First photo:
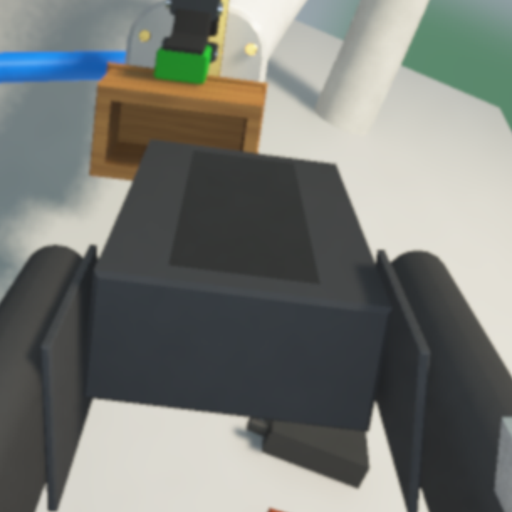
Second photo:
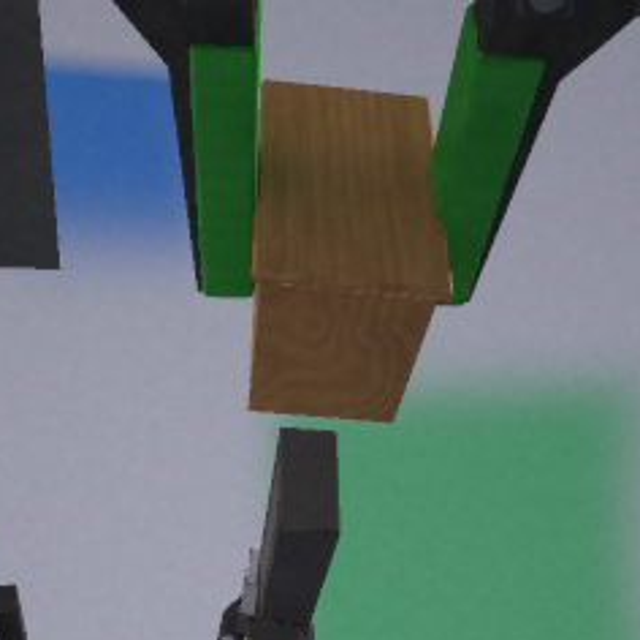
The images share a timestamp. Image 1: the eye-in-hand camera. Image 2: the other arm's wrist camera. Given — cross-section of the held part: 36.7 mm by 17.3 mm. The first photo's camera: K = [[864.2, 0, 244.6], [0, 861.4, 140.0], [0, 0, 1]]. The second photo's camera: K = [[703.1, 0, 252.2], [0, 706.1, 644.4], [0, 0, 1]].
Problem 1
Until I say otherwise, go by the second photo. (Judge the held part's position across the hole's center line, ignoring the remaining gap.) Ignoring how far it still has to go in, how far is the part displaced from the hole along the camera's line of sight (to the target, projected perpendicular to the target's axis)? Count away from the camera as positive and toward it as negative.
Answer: +17.5 mm
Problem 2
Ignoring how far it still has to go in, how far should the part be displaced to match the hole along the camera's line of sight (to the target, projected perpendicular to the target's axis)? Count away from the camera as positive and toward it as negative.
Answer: -17.5 mm
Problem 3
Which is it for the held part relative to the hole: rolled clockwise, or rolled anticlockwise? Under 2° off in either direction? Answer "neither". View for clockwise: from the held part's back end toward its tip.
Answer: neither
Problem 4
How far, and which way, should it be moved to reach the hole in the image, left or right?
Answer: 5.0 mm left
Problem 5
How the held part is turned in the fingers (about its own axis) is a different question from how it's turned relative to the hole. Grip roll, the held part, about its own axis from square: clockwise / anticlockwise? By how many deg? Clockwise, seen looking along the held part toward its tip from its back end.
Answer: Clockwise, 6.8°
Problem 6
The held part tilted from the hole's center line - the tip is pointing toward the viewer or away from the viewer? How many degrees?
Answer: 0.0°
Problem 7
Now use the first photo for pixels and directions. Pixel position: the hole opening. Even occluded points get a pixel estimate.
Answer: (175, 141)
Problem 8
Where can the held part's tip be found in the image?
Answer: (237, 192)
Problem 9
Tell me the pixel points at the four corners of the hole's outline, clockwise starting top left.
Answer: (110, 100), (247, 117), (239, 180), (104, 163)
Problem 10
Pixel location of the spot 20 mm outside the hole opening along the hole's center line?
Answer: (169, 160)
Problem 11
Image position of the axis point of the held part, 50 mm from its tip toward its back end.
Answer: (236, 296)
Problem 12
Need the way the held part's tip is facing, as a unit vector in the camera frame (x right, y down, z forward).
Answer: [0.00, -0.24, 0.97]
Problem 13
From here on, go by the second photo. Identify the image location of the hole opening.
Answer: (319, 327)
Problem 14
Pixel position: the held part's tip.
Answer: (309, 477)
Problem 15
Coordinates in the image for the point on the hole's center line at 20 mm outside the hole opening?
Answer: (304, 403)
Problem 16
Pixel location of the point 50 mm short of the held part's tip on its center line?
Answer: (288, 567)
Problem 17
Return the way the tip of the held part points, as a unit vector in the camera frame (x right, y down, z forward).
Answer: [0.08, -0.42, -0.90]
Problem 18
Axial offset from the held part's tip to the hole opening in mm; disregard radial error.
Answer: 65.1 mm
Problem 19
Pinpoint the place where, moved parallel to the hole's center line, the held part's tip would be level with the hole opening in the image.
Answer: (357, 273)
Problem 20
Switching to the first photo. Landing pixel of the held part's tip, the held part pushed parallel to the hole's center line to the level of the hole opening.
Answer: (239, 121)
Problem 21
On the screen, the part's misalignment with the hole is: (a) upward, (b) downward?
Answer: (a) upward
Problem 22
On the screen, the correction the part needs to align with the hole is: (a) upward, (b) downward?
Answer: (b) downward
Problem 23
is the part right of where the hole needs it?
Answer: yes
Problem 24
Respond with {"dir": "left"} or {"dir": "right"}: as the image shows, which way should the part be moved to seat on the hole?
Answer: {"dir": "left"}
